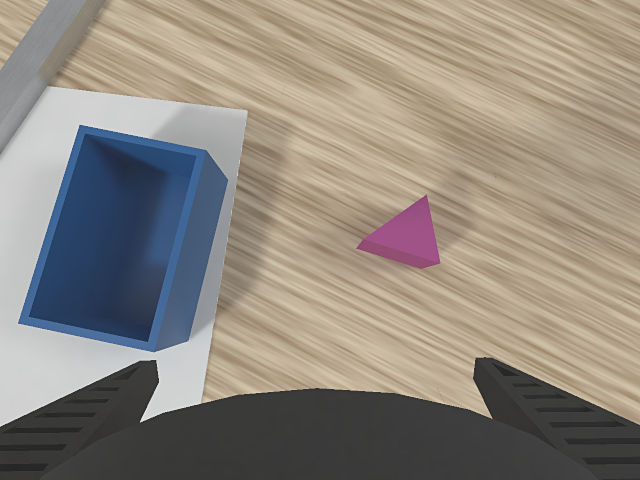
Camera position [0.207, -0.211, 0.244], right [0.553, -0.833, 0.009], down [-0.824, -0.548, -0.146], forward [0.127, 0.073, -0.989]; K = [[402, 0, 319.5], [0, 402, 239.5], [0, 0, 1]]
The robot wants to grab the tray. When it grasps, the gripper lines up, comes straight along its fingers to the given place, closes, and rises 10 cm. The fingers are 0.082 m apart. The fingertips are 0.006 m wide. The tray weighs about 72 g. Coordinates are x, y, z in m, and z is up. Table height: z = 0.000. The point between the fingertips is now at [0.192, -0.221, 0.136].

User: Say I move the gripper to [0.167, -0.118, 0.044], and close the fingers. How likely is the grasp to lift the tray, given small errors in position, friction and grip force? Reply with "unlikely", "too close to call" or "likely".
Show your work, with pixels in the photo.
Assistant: Open fingertips: [33, 264] and [199, 263]
Their height above the table: 0.044 m
Way in: clear.
The fingers overlap it by 0.009 m from their tips.
Width at the pads: 0.068 m
Once gripped, the pads press on it about 10° from head-on.
Weight: about 72 g
Center of mass: [142, 242]
The pads can hold that.
Answer: likely
